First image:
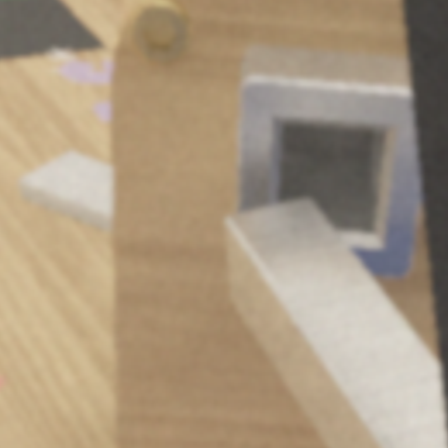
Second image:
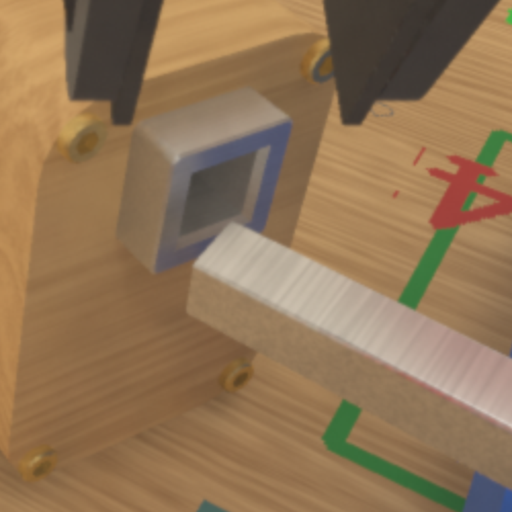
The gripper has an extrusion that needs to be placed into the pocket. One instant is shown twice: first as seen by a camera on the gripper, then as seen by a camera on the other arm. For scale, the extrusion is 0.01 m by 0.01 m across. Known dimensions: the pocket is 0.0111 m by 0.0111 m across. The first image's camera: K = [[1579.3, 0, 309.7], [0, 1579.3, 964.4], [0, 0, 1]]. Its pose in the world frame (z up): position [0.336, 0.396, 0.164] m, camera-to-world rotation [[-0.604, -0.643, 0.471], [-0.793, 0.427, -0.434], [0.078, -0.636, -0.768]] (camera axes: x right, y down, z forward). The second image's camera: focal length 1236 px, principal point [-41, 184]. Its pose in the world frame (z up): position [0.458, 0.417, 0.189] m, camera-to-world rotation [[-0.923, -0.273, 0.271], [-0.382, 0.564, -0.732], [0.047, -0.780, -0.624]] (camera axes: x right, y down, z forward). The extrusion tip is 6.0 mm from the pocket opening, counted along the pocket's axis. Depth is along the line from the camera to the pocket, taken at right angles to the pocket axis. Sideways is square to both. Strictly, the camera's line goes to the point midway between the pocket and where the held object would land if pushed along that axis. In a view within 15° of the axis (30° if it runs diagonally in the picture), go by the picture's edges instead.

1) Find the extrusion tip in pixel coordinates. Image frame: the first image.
[271, 251]

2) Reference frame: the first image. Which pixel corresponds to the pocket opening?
[329, 184]

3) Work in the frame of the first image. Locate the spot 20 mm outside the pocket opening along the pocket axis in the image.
[330, 274]

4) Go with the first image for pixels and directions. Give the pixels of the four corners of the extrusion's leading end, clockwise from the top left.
[224, 216], [312, 196], [316, 284], [231, 305]

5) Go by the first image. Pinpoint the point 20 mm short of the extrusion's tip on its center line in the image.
[339, 346]

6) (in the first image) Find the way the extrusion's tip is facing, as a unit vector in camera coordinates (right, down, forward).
[-0.36, -0.74, 0.57]

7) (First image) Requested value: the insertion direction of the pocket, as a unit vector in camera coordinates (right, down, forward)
[0.00, -0.77, 0.64]

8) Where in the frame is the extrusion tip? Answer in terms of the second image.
[209, 267]

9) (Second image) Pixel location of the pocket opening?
[222, 198]

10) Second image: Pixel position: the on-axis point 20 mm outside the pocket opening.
[327, 291]

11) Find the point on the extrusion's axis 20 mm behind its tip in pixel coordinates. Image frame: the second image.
[351, 340]

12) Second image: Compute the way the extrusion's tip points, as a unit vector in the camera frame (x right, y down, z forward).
[-0.78, -0.42, 0.47]

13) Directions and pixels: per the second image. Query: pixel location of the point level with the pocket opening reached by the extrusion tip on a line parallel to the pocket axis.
[181, 240]

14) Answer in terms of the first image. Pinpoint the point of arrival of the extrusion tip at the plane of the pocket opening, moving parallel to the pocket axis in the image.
[272, 225]

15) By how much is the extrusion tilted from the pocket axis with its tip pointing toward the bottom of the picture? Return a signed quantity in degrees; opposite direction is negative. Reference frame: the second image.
15

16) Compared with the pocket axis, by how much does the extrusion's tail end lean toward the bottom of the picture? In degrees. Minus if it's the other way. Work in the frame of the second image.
-15

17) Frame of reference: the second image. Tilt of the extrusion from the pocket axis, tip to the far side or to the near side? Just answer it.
near side

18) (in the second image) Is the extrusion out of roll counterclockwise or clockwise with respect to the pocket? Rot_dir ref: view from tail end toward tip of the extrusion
counterclockwise

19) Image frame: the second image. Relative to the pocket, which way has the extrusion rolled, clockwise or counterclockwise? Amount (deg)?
7 degrees counterclockwise
